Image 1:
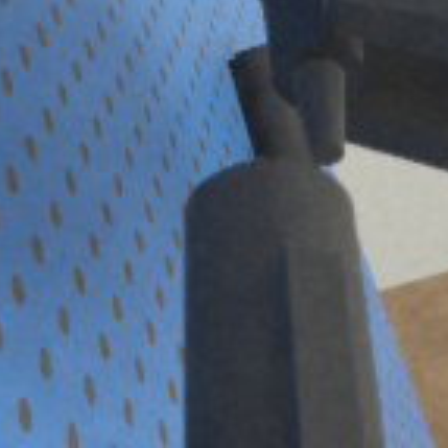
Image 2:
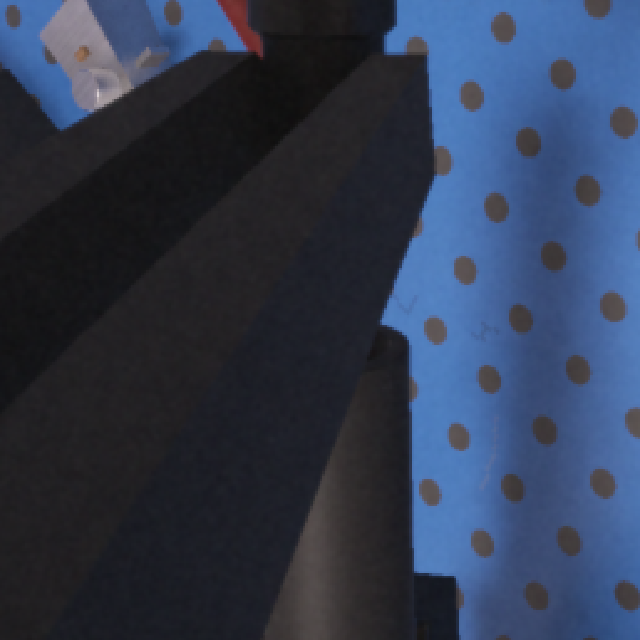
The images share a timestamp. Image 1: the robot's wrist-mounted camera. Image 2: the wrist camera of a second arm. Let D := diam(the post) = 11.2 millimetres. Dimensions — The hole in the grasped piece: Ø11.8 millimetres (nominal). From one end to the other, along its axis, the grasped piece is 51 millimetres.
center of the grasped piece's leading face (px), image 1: (268,213)
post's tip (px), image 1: (327,154)
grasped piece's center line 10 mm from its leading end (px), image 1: (275,314)
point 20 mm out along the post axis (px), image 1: (350,345)
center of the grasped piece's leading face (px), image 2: (331,346)
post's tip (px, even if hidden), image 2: (331,284)
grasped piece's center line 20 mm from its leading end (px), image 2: (337,522)
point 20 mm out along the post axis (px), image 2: (337,473)
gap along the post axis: 0.0092 m
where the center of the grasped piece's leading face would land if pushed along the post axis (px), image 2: (329,262)
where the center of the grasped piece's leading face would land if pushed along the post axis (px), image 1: (263,133)
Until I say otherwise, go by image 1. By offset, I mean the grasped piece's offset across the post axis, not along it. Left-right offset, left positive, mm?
6.2 mm
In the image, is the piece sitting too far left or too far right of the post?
Left
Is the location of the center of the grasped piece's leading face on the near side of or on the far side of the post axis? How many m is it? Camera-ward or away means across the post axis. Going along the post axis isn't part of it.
0.0038 m to the near side
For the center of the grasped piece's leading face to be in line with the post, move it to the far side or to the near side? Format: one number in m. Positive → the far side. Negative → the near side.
+0.0038
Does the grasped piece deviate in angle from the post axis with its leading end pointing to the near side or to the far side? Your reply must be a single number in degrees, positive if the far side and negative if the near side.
0.0
